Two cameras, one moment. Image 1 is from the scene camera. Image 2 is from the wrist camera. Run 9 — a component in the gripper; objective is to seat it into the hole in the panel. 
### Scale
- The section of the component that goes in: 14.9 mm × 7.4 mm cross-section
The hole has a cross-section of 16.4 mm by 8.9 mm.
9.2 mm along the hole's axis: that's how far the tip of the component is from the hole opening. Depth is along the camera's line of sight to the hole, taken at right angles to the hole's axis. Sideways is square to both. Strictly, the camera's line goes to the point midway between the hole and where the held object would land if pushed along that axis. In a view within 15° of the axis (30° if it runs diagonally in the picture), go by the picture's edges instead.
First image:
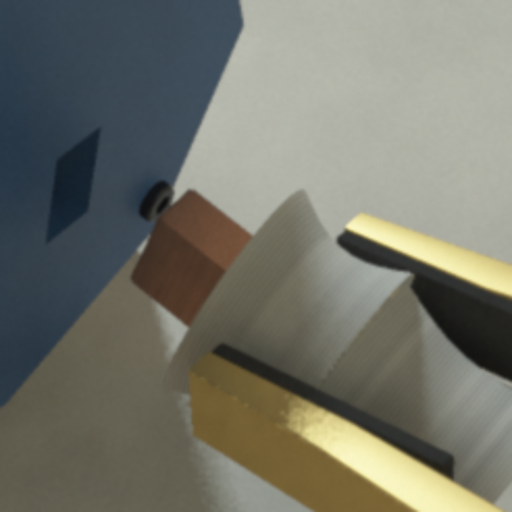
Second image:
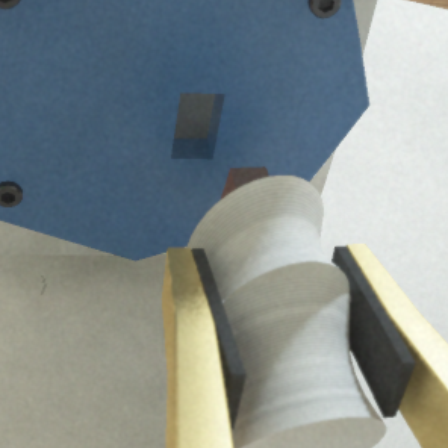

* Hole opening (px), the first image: x=72, y=186
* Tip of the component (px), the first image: x=159, y=233
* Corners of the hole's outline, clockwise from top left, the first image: x=56, y=159, x=101, y=125, x=88, y=211, x=45, y=245
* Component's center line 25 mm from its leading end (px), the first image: x=306, y=350
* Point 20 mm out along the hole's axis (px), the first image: x=192, y=268
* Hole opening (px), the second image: x=197, y=127
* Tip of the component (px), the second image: x=239, y=190
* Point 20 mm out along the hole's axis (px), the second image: x=215, y=194
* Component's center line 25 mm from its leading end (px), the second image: x=267, y=298
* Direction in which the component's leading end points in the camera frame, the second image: [-0.05, -0.76, 0.64]
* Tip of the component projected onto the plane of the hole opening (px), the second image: x=231, y=160
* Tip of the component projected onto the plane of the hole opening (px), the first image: x=106, y=198
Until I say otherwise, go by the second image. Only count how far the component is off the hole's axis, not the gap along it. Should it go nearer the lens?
Yes
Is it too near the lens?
No
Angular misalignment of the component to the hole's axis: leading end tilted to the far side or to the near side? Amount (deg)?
Near side, 11 degrees
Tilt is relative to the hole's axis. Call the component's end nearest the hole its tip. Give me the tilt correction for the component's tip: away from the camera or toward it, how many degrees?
Away from the camera, 11°
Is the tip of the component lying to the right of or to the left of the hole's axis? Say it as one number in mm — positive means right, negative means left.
+4.8
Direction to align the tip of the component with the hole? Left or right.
Left
